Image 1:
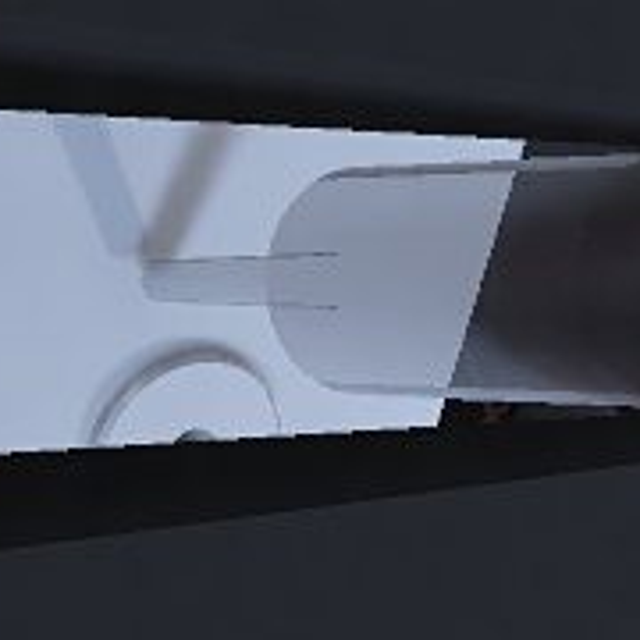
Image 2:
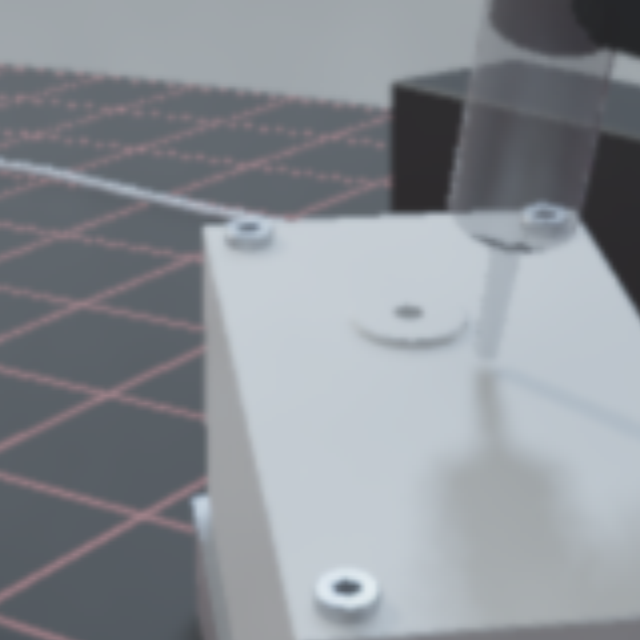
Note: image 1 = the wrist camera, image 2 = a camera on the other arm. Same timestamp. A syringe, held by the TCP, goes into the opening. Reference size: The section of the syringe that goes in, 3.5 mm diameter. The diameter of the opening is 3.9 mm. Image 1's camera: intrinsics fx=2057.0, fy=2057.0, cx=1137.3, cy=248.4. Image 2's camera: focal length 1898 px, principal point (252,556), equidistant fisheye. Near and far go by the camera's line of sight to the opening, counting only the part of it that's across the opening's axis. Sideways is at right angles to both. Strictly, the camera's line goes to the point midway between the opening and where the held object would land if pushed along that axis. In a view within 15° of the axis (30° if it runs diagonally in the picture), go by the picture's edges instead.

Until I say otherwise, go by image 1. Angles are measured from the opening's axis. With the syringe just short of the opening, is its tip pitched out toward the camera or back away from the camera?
Back away from the camera
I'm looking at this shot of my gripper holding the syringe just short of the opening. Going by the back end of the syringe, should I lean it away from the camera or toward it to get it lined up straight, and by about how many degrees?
Away from the camera, 5°
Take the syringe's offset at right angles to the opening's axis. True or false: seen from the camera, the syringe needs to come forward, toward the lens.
False
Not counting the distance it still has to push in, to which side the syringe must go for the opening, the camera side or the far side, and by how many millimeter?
To the far side, 9 mm.
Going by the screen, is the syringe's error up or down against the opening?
The error is up on the screen.
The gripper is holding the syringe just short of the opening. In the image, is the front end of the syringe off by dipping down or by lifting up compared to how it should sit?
down
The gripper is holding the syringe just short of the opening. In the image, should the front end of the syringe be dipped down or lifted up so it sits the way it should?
up
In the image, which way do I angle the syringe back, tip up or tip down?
Tip up
